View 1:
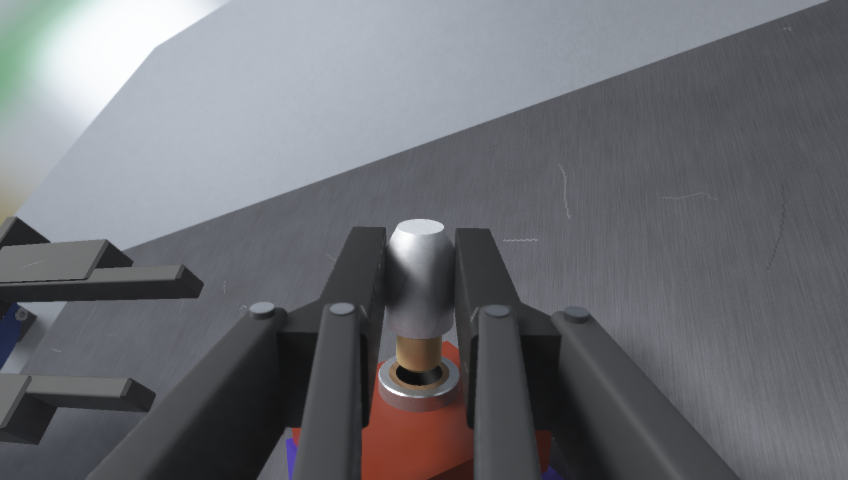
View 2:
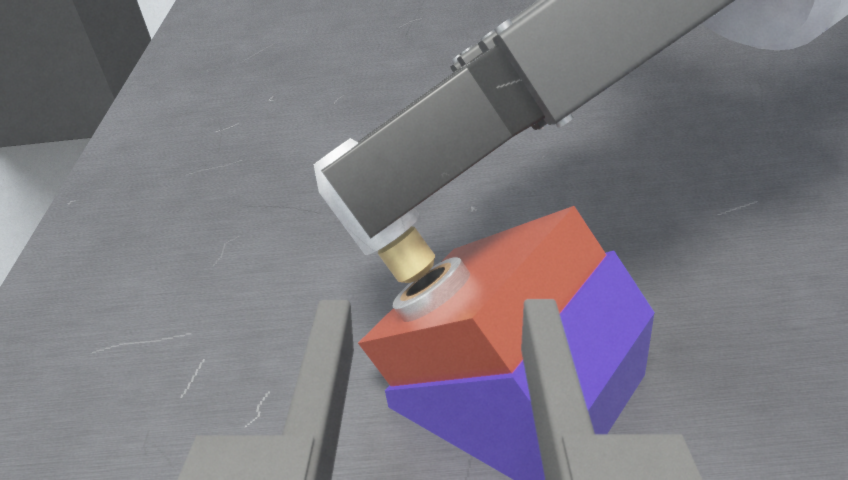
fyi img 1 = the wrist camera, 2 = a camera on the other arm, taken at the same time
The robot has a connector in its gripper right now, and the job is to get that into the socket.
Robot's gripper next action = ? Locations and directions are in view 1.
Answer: It's lined up and straight, so push it straight in.
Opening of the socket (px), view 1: [419, 372]
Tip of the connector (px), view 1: [419, 364]
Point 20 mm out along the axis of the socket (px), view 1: [419, 312]
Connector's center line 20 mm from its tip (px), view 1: [419, 303]
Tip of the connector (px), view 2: [420, 273]
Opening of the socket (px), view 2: [425, 281]
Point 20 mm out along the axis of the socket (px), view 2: [385, 226]
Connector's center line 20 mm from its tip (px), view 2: [380, 217]
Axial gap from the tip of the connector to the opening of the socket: 3 mm
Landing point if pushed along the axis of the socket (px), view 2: [426, 281]
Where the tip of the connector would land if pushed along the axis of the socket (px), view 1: [419, 372]
